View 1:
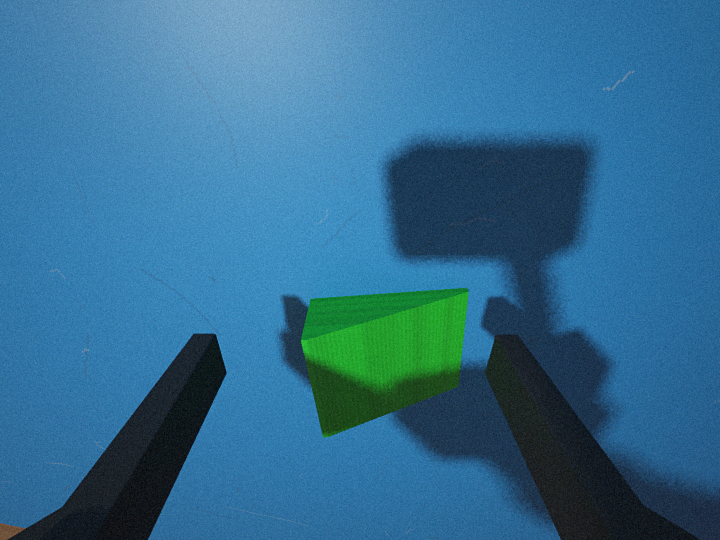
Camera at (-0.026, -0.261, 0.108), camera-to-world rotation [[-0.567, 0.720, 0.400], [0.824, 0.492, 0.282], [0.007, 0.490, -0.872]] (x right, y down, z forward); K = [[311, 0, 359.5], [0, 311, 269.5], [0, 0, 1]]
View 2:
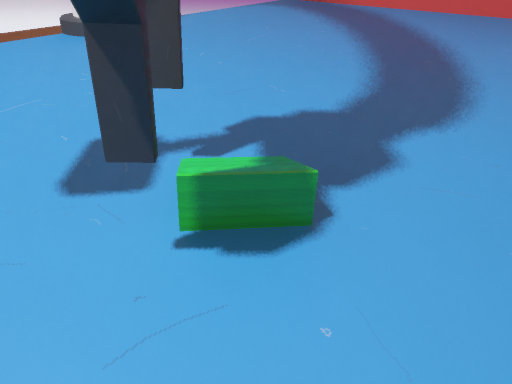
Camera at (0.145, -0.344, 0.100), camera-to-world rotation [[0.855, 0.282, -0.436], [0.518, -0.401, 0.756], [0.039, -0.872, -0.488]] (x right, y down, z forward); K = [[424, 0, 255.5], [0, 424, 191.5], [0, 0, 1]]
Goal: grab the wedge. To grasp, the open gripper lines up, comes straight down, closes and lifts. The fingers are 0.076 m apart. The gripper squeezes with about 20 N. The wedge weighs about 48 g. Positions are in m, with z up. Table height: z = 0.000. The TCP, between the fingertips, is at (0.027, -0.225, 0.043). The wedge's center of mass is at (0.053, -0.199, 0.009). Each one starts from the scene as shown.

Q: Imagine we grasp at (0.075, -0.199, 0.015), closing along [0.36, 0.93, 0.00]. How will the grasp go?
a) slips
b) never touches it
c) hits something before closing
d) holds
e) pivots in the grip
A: a

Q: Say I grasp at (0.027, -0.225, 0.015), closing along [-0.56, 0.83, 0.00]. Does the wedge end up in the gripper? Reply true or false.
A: false
